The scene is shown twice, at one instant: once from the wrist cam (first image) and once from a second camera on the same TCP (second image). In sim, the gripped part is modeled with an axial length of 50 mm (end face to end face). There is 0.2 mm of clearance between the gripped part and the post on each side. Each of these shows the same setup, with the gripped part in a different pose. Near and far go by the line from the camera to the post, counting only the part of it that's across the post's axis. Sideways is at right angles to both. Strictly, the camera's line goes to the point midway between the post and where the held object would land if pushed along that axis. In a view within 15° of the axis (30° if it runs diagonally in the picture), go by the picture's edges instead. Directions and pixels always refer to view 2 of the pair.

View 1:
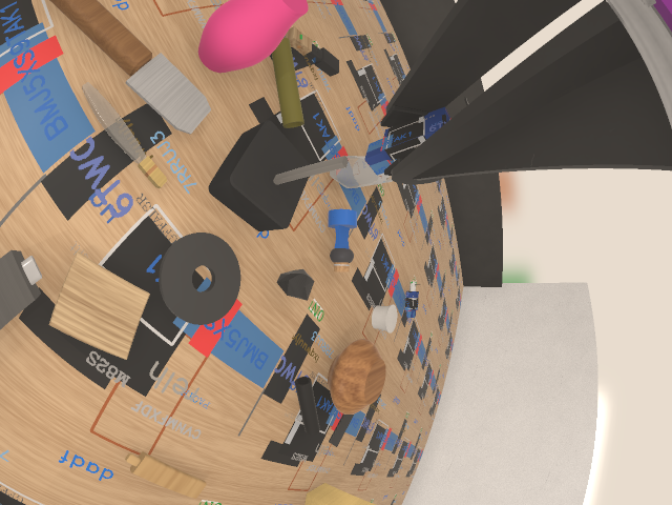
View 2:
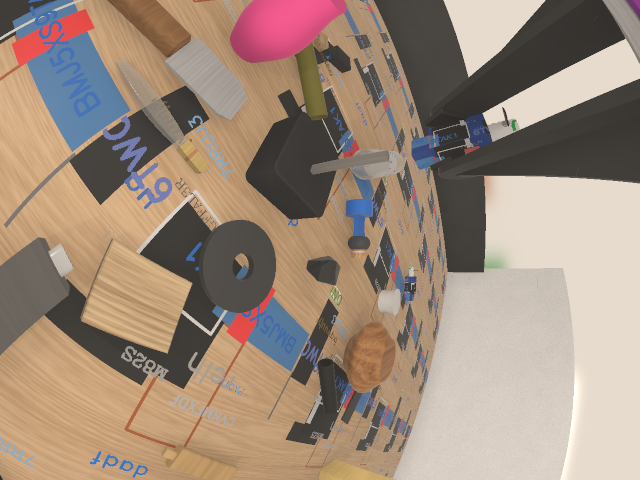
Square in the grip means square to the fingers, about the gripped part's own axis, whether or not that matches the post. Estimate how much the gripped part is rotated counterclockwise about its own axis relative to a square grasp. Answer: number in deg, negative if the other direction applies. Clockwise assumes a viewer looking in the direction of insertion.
-31.7
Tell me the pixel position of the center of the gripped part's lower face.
(415, 155)
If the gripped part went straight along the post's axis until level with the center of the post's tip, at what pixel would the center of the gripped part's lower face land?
(388, 158)

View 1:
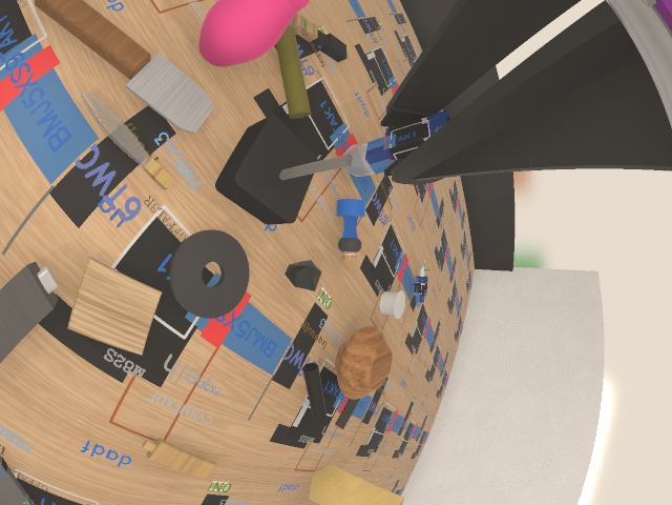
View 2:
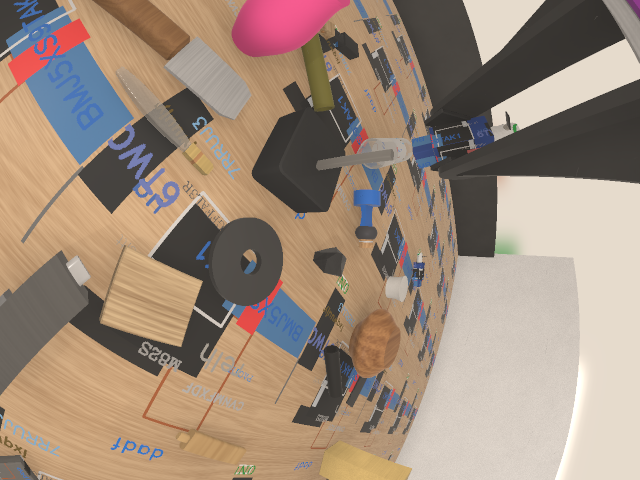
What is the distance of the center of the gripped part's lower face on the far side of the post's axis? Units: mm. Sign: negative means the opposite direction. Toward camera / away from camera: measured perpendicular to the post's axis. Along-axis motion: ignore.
-1.0
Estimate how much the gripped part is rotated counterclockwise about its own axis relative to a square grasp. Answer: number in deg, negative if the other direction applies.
-30.8
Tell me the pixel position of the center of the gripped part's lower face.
(415, 153)
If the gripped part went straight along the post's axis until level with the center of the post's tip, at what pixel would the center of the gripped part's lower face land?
(391, 156)

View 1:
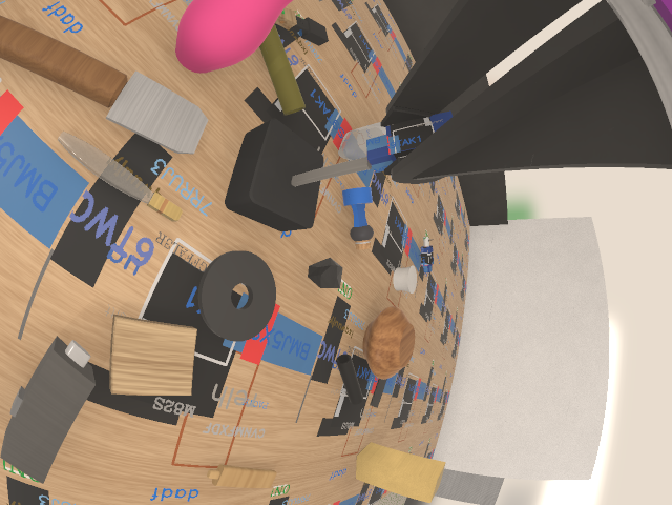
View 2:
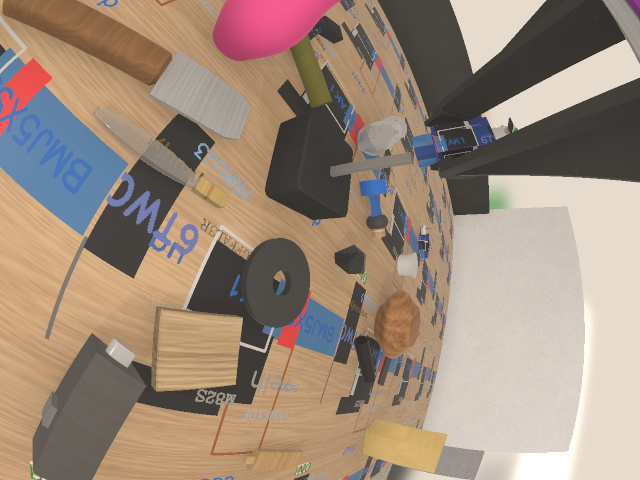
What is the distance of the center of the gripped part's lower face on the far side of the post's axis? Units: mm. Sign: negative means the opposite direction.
-3.5
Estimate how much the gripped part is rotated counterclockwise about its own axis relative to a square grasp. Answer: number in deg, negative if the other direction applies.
-17.7
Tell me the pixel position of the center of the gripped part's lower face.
(415, 152)
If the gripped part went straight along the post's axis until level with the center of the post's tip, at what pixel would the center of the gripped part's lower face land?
(409, 153)

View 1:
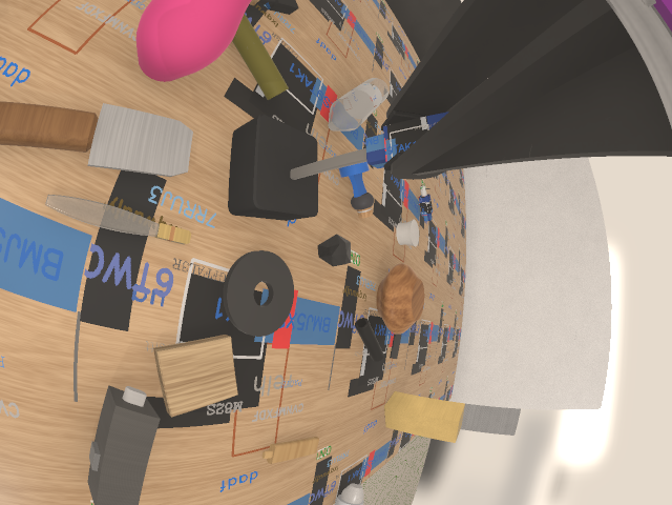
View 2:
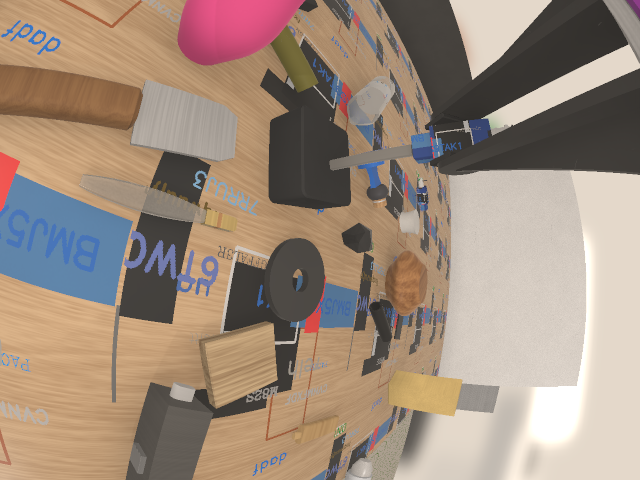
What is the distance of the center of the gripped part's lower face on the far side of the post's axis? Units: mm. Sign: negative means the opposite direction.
0.0
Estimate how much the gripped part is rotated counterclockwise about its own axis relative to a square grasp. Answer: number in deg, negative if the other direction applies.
0.0
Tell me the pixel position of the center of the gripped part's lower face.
(414, 149)
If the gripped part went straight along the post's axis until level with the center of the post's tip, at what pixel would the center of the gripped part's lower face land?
(412, 150)
